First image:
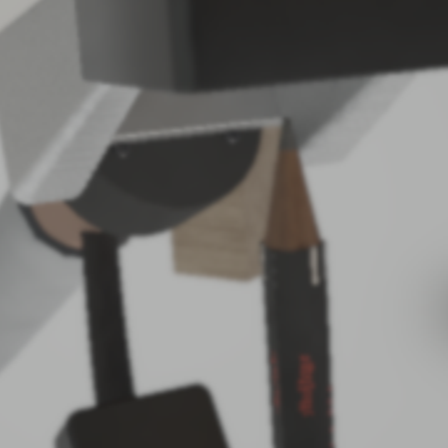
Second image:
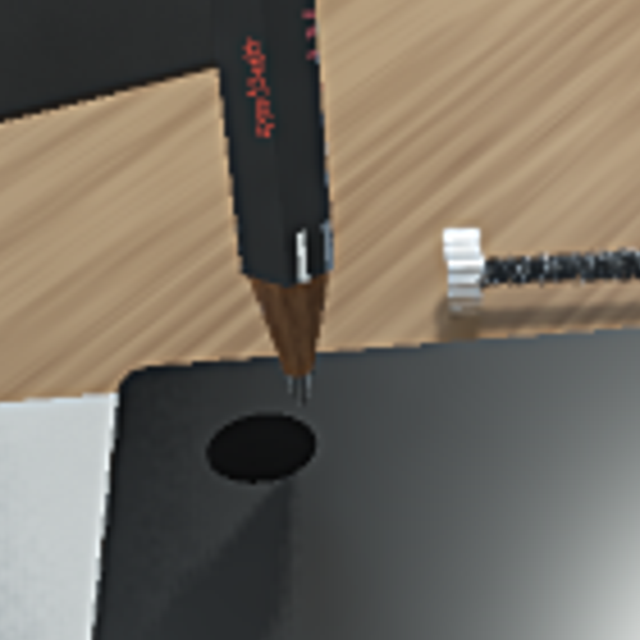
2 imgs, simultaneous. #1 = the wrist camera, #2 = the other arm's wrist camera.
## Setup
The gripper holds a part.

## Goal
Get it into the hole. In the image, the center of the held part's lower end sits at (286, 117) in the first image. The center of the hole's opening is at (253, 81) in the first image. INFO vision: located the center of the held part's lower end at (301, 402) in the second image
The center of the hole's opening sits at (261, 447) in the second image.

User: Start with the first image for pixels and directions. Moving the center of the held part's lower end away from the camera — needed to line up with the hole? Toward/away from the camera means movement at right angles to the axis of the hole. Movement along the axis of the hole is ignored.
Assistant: No
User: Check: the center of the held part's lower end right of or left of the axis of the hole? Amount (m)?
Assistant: Right, 0.003 m
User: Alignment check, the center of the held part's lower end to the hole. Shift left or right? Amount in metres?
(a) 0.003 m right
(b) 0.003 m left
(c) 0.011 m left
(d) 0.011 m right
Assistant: b
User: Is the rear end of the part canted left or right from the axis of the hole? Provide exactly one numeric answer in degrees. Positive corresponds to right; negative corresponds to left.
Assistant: 0.1
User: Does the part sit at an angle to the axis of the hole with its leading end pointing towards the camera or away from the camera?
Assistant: Towards
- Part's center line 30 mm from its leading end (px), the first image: (299, 364)
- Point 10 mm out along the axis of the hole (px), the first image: (259, 171)
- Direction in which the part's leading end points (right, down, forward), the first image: [-0.09, -0.96, -0.26]
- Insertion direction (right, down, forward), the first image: [-0.08, -0.98, -0.20]
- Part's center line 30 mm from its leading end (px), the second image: (270, 76)
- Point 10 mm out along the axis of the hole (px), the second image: (247, 348)
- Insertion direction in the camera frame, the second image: [-0.01, 0.79, 0.61]
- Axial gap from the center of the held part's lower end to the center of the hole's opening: 0.004 m
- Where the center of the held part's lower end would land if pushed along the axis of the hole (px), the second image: (306, 444)
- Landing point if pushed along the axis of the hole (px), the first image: (284, 78)
